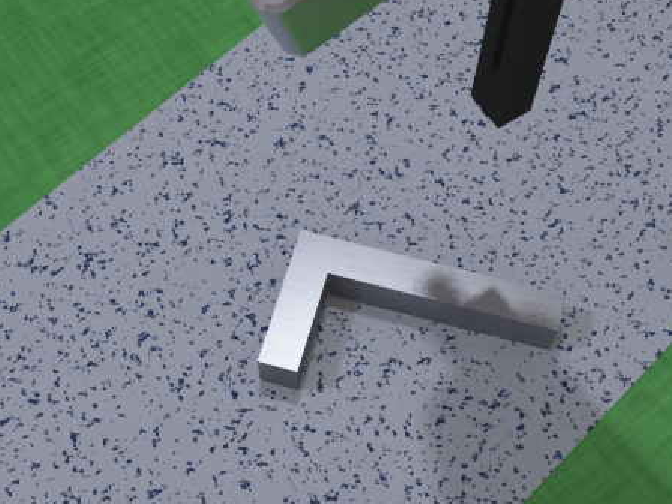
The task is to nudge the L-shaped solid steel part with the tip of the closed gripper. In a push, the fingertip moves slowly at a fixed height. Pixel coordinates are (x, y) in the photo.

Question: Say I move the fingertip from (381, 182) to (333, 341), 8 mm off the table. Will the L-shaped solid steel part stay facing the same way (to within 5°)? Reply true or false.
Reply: false
